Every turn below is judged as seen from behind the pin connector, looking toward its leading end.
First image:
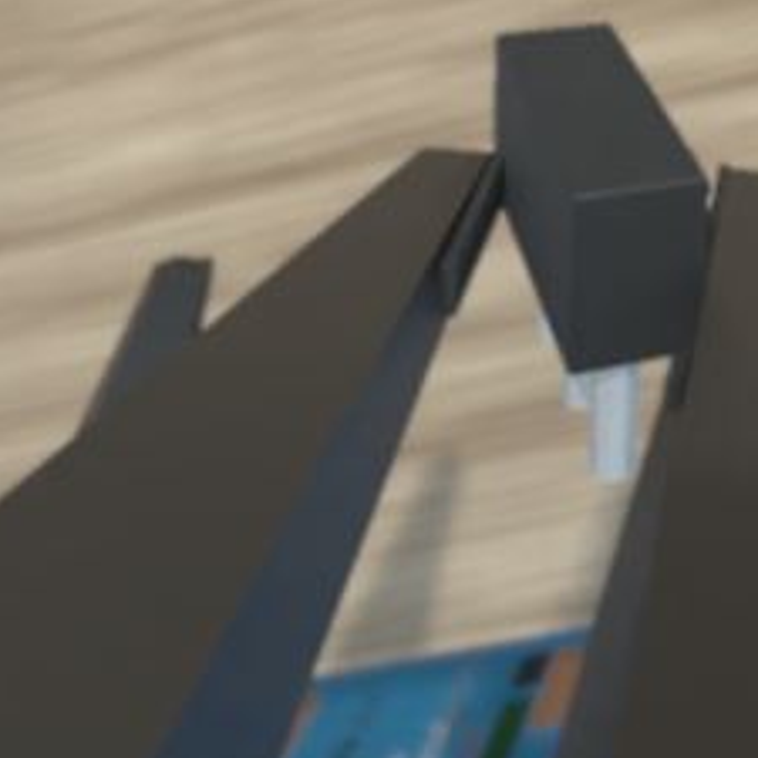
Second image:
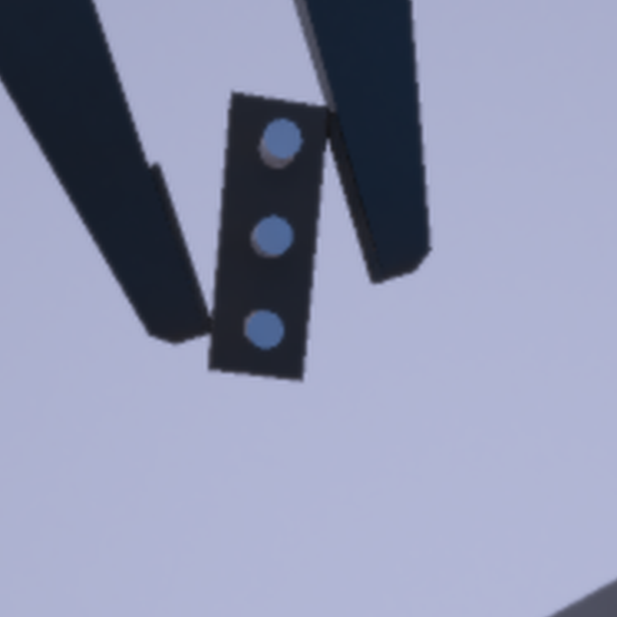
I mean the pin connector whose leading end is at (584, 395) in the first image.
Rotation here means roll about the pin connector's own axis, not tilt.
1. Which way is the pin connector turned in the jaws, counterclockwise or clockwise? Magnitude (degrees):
Counterclockwise, 23.7 degrees
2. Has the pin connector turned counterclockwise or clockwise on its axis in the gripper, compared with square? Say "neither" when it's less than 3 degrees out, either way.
Counterclockwise
